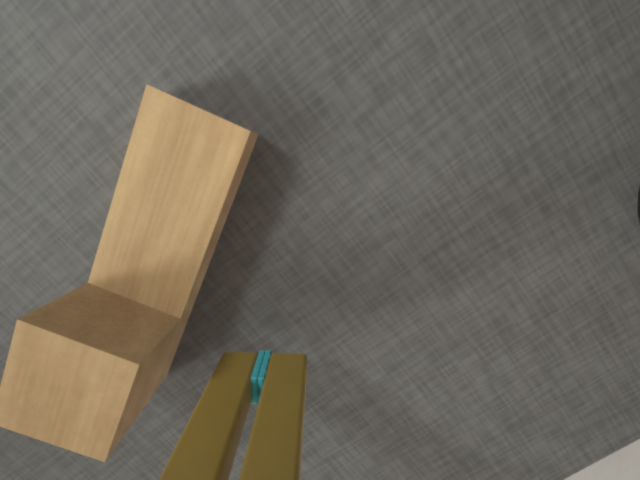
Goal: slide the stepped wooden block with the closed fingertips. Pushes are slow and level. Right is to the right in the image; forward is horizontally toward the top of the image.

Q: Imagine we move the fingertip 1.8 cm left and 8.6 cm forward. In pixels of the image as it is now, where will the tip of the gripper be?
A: (191, 96)

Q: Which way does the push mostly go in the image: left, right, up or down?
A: up

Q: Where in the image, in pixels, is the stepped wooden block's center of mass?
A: (134, 296)

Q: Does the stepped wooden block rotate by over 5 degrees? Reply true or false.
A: true
